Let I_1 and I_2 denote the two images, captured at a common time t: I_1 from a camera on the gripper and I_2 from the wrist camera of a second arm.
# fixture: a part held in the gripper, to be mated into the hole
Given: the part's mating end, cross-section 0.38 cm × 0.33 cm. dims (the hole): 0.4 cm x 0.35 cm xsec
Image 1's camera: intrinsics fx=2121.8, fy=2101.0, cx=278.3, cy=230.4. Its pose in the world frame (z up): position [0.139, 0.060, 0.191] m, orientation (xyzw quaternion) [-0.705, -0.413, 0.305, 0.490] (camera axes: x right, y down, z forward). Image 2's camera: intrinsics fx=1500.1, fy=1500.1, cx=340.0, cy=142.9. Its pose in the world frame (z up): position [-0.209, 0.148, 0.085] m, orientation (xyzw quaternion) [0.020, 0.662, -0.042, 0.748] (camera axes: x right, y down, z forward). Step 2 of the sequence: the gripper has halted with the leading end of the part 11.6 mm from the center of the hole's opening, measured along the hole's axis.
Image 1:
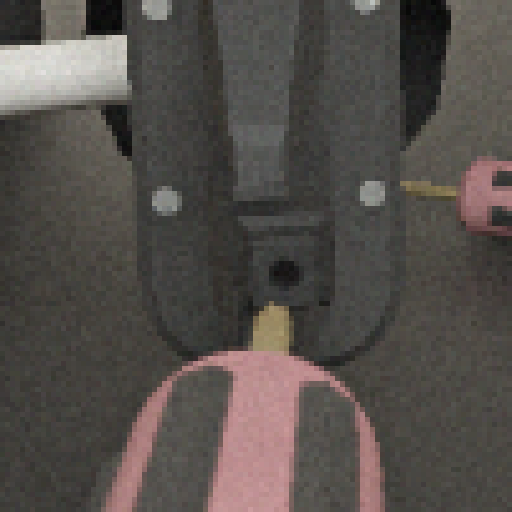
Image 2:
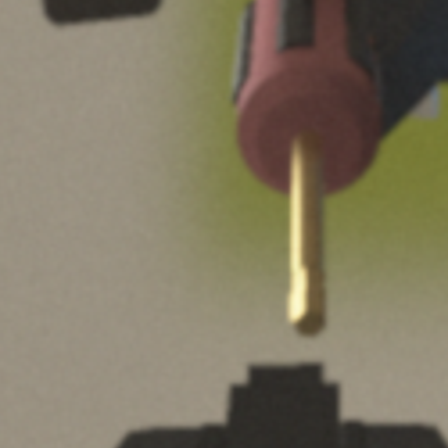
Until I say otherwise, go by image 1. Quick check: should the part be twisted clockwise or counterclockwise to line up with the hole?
clockwise

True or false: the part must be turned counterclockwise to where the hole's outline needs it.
False
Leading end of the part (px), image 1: (274, 320)
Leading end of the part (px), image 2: (309, 325)
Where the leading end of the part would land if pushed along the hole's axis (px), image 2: (308, 381)
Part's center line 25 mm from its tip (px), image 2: (309, 220)
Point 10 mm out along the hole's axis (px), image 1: (285, 295)
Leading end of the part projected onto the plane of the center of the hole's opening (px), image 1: (274, 295)
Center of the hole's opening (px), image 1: (284, 274)
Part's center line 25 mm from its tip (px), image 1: (265, 385)

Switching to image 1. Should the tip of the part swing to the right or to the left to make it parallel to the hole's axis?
Left
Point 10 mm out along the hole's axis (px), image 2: (288, 342)
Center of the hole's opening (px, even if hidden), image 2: (287, 391)
